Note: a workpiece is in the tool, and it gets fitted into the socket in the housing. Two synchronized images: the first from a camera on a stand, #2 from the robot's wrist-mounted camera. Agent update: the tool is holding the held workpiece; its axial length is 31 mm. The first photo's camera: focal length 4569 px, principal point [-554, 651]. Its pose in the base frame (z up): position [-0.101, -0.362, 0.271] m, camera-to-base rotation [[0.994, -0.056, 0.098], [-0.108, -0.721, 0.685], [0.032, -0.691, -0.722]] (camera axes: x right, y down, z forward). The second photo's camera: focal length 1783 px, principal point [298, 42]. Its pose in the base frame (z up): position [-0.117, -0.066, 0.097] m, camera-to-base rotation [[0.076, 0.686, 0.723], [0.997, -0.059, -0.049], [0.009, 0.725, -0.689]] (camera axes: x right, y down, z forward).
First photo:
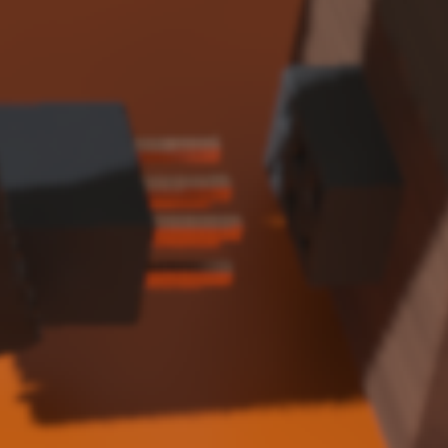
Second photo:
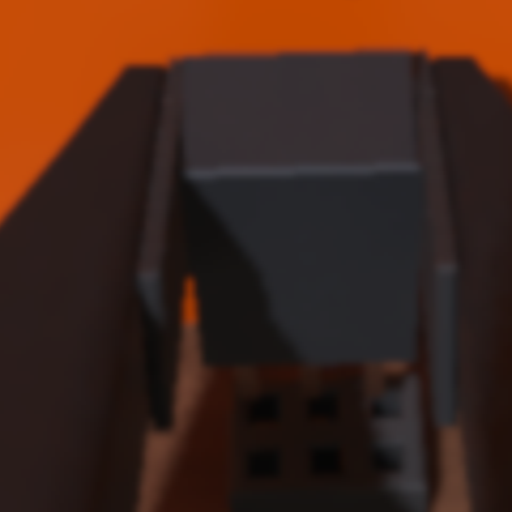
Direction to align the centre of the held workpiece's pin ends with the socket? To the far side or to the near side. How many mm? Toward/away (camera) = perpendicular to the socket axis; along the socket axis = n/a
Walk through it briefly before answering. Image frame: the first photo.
The first photo: leading end at [223, 211], socket at [294, 176]
The second photo: leading end at [310, 362], socket at [325, 432]
Let g be the gap along the axis, d the offset away from the first photo's camera, and s the offset downward in the first photo
s ≈ 2.7 mm
In the first photo it looks 6.0 mm out along the axis: 0.96 g + 0.28 d = 6.0
In the second photo it looks -0.5 mm across the axis (right is positive): 0.81 d - 0.59 s = -0.5
Solving: g = 5.9 mm, d = 1.3 mm
So: 1.3 mm to the near side
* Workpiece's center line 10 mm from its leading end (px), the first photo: [108, 213]
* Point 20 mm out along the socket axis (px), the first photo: [64, 187]
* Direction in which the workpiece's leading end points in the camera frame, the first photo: [1.00, -0.02, 0.07]
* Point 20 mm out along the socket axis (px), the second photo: [307, 289]
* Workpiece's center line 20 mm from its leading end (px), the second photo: [303, 209]
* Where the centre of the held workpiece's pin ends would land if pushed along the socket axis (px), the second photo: [315, 401]
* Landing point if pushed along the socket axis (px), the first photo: [290, 207]
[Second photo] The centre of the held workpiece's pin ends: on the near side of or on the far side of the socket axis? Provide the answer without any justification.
Far side
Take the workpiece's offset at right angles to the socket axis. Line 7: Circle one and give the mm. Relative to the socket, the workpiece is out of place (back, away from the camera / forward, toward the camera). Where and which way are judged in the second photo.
Back, away from the camera, 3.0 mm
